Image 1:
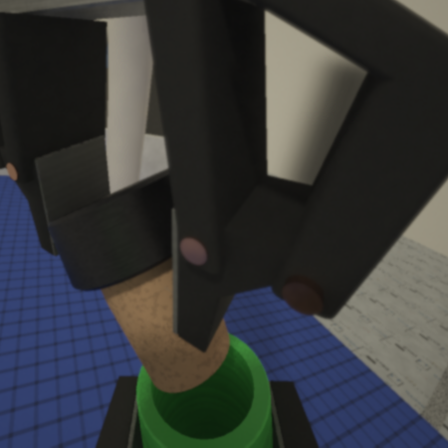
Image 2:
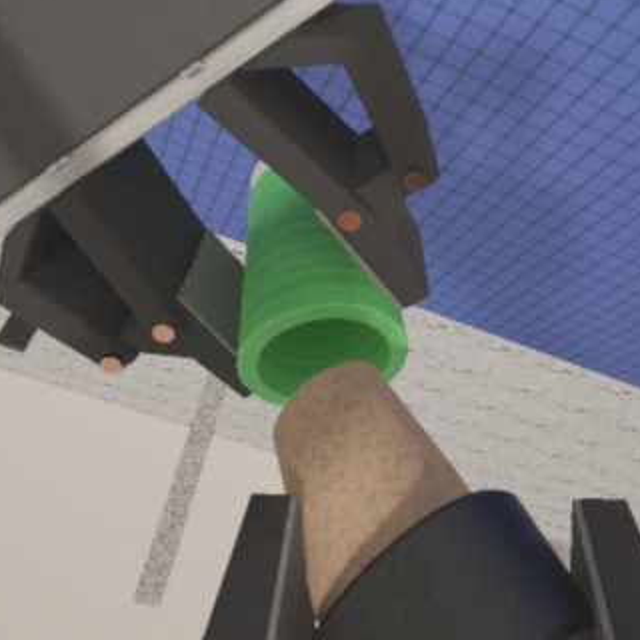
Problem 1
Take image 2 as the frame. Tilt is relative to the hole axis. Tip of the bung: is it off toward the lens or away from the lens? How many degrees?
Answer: Away from the lens, 4°
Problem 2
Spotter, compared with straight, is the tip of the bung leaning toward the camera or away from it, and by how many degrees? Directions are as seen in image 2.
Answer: Away from the camera, 4°
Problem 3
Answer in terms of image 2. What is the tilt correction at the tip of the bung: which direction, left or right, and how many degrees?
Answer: Right, 21°
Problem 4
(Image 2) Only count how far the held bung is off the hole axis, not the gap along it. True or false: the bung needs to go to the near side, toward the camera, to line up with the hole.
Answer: False
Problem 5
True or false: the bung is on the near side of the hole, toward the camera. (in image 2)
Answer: True
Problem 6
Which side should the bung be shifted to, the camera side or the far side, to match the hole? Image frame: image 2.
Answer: The far side, 3.5 mm.
